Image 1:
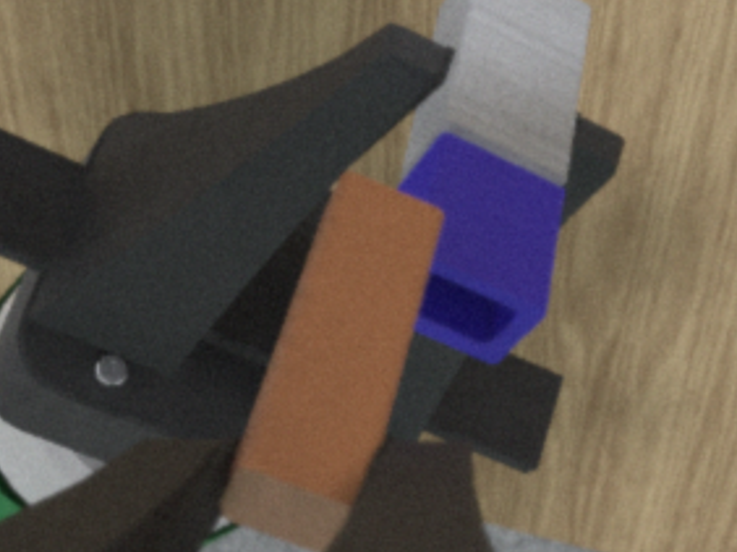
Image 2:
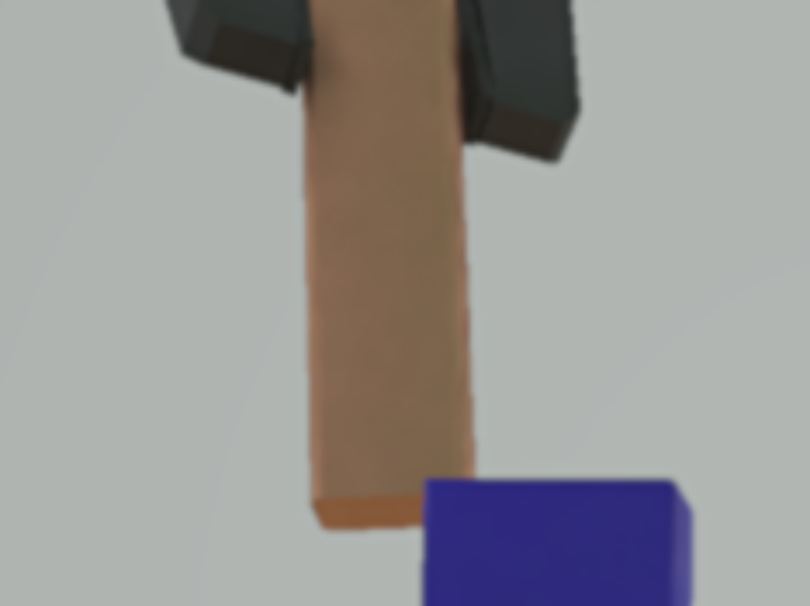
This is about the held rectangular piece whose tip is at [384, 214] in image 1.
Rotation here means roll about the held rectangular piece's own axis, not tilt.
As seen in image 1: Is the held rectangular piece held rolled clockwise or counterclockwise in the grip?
Clockwise
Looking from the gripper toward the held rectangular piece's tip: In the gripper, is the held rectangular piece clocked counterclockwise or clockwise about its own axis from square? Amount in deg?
Clockwise, 25°
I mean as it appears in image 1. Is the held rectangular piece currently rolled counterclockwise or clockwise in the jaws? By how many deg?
Clockwise, 25°
